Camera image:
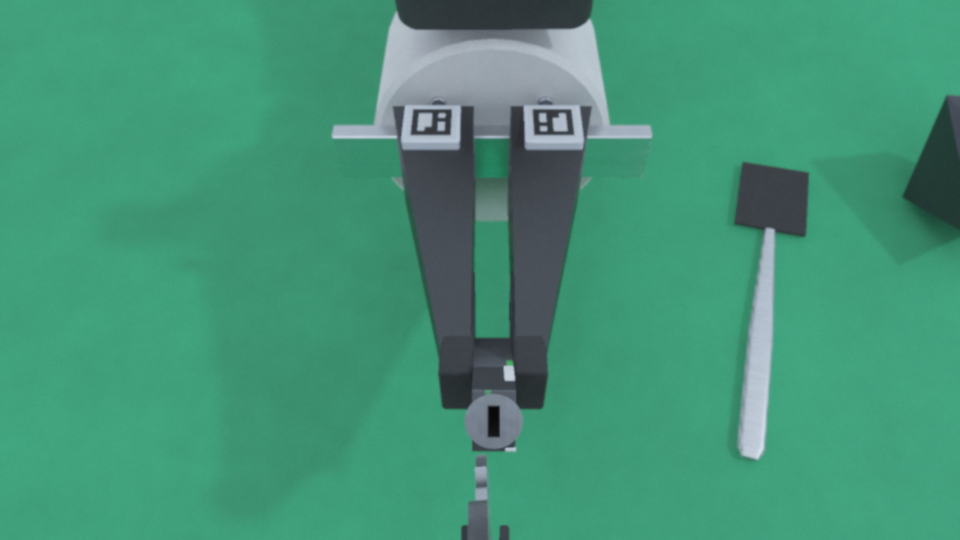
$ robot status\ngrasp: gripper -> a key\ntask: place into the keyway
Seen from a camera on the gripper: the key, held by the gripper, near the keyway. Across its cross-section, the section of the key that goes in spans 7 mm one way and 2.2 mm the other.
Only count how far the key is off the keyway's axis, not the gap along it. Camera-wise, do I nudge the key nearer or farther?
nearer
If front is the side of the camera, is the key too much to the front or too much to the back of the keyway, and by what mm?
Too much to the back, 2.7 mm.
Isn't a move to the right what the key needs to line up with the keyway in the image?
Yes
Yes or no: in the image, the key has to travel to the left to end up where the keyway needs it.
No
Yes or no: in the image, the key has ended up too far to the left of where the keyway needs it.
Yes
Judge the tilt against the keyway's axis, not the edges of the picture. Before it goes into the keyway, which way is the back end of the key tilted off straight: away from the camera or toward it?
The back end is tilted 8° away from the camera.
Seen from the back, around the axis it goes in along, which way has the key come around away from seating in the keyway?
Counterclockwise
